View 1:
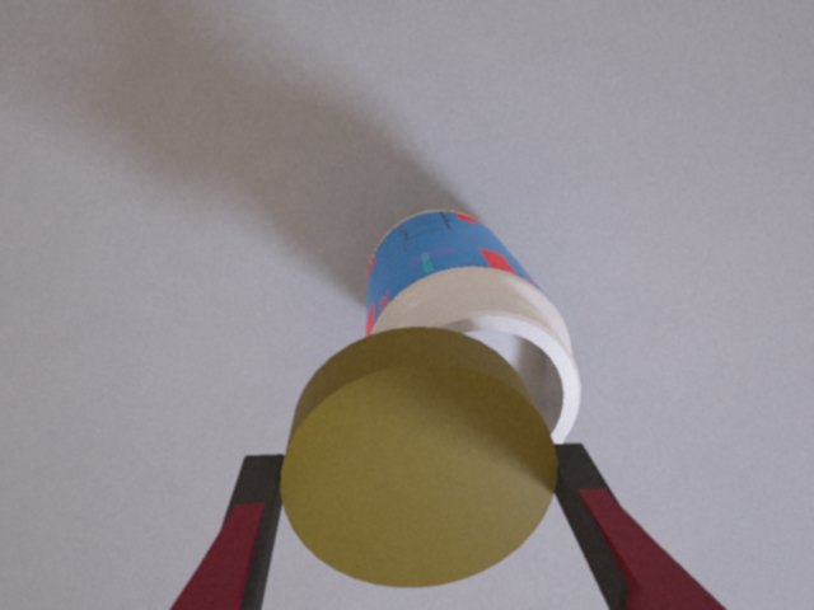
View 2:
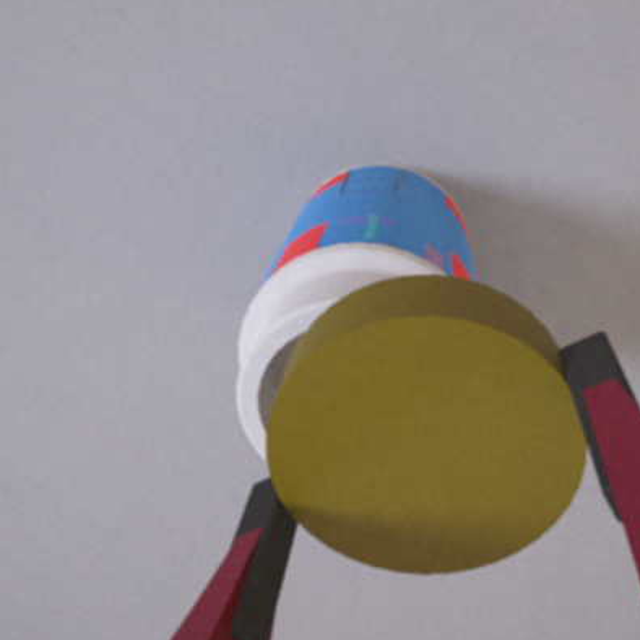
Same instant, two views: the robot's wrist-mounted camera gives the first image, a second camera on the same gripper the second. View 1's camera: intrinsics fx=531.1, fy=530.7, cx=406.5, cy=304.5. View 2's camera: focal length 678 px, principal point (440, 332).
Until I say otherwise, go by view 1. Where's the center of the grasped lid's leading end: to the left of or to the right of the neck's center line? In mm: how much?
18.3 mm left
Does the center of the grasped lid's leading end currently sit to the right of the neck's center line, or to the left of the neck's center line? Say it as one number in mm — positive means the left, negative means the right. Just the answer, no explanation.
18.3
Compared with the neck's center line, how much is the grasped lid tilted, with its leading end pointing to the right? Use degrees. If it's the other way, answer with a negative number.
-1.1
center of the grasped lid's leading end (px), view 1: (414, 436)
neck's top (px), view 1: (481, 406)
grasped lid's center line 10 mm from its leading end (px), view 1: (417, 462)
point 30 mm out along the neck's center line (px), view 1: (506, 482)
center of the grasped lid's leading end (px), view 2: (427, 405)
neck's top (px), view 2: (356, 409)
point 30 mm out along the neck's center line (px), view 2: (341, 497)
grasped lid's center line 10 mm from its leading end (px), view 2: (427, 433)
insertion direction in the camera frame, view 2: [-0.02, -0.46, 0.89]
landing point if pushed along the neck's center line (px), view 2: (427, 374)
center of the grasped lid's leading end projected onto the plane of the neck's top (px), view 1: (411, 408)
